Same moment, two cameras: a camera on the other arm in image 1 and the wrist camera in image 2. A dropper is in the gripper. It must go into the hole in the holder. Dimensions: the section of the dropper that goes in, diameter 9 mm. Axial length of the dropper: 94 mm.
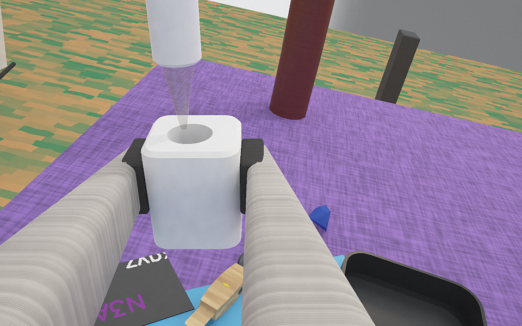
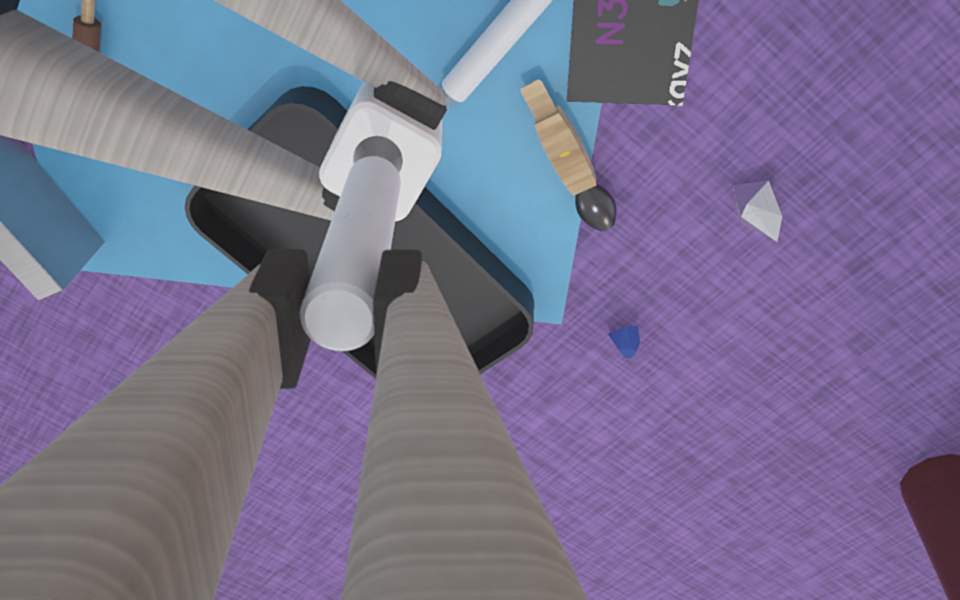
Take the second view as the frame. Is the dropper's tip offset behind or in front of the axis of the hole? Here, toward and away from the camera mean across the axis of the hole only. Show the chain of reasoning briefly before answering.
The second view: tip at [380, 156], hole at [377, 160]
The first view: tip at [183, 128], hole at [189, 133]
Let g be the gap along the axis, d the offset away from the second view's camera, and s the offset to the right in the second view
s ≈ 0.5 mm
In the second view it looks -1.1 mm out along the axis: 0.31 g + 0.95 d = -1.1
In the first view it looks 1.7 mm out along the axis: 0.9 g + 0.03 d + 0.44 s = 1.7
Solving: g = 1.7 mm, d = -1.7 mm
=> in front
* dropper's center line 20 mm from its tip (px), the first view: [177, 63]
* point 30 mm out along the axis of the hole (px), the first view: [181, 32]
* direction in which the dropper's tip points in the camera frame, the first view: [-0.01, 0.86, 0.50]
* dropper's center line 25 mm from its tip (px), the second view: [373, 186]
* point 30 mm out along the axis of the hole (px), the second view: [368, 197]
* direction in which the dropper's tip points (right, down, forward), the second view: [-0.03, -0.45, 0.89]
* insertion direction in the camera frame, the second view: [-0.03, -0.45, 0.89]
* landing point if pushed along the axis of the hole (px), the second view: [381, 154]
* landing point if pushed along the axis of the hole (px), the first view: [184, 133]
